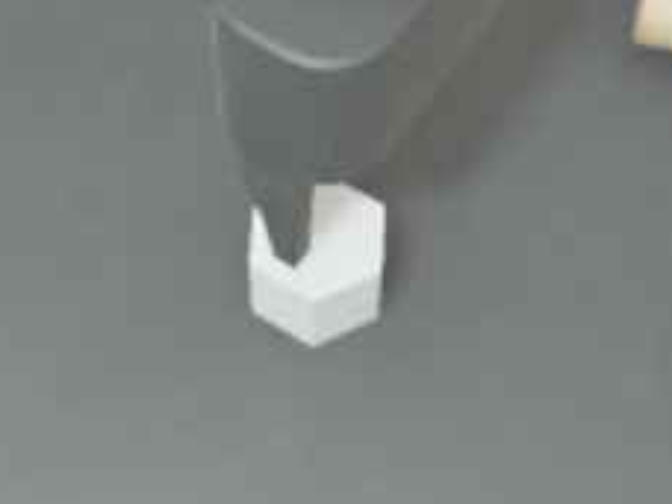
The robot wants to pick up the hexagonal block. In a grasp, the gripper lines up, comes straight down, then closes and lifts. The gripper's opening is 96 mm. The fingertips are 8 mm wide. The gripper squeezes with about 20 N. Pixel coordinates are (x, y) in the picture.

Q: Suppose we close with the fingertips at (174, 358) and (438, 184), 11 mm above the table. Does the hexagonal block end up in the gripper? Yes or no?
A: Yes
